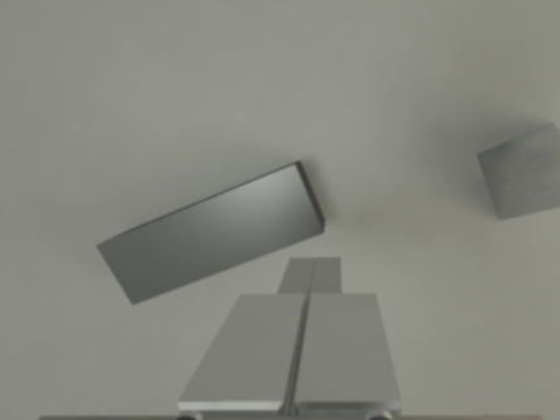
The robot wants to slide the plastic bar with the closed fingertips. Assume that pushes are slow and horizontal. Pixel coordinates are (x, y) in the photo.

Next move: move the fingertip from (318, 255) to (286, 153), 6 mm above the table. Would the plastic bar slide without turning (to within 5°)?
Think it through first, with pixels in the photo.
In the photo, it goes mostly up.
The center of mass is at (217, 232). Projected to the push's height, it's at (222, 228).
The push's line passes right of the center of mass.
Pushing up, right of the center of mass, turns it counterclockwise.
Answer: No.
